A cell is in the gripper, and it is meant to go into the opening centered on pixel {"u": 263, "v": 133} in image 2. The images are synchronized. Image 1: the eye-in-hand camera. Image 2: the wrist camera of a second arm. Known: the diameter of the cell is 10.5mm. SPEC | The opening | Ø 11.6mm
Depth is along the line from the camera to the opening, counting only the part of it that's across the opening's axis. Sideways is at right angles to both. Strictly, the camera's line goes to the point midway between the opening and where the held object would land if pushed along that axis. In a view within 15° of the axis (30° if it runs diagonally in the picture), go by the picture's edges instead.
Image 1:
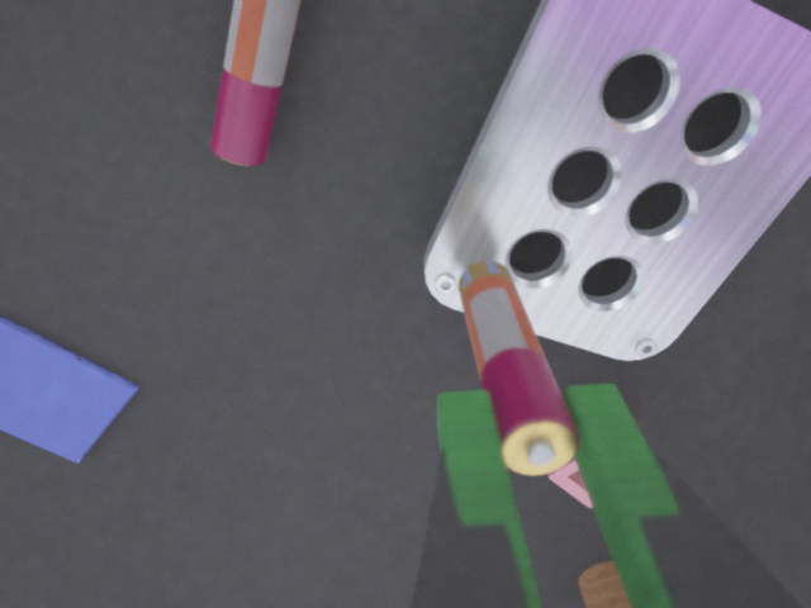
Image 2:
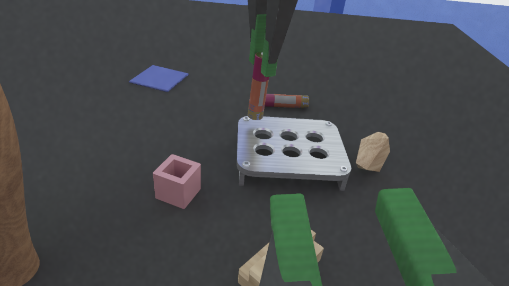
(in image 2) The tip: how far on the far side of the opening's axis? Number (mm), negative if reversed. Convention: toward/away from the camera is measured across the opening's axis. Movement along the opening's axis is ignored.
10
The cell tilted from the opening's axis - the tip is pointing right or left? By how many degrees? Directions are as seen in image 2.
2 deg left
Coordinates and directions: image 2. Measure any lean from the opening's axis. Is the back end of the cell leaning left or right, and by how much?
Right, 2°
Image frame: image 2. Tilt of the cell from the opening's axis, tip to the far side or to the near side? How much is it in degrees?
1 deg to the near side
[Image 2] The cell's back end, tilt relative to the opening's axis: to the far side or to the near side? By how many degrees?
1 deg to the far side
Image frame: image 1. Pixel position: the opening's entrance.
(538, 259)
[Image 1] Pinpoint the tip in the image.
(484, 283)
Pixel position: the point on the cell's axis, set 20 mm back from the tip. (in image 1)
(504, 342)
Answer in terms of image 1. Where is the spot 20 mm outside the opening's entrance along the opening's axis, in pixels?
(566, 315)
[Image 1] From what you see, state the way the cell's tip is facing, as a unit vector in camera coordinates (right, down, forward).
[-0.03, -0.53, 0.84]
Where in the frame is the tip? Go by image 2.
(255, 116)
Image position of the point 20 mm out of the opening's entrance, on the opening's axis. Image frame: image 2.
(266, 107)
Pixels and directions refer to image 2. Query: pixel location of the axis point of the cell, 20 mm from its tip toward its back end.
(258, 90)
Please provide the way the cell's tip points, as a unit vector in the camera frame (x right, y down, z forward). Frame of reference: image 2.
[-0.12, 0.81, 0.57]
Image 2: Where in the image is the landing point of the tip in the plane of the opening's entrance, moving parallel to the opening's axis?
(254, 124)
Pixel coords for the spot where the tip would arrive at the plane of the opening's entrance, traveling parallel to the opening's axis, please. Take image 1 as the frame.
(479, 267)
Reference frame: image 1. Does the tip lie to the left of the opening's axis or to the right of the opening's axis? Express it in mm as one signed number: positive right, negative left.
-11
